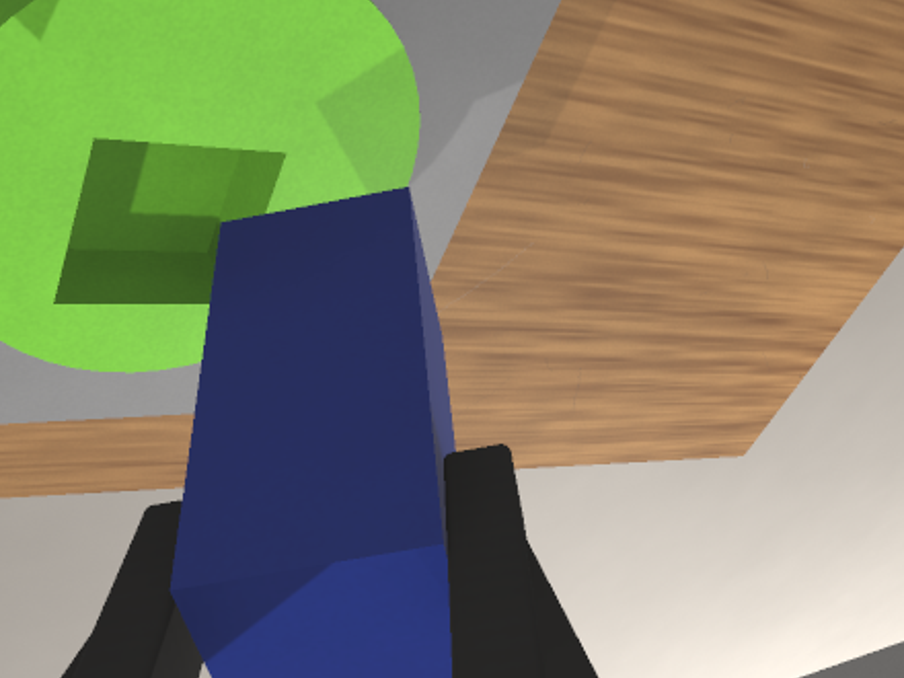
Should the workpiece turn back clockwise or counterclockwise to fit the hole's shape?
clockwise
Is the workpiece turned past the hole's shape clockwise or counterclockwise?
counterclockwise
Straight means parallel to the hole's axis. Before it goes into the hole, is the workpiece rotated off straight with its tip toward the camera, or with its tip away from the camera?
It's rotated with its tip away from the camera.
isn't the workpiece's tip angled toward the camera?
no
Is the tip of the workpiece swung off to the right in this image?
Yes.
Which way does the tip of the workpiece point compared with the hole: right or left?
Right
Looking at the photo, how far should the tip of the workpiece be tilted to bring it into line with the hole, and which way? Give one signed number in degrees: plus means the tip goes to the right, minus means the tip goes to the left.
-18°
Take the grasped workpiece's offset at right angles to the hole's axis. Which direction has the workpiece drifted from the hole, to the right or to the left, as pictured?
It has drifted to the right.
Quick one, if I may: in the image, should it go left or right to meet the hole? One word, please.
left
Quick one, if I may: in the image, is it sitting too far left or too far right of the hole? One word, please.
right
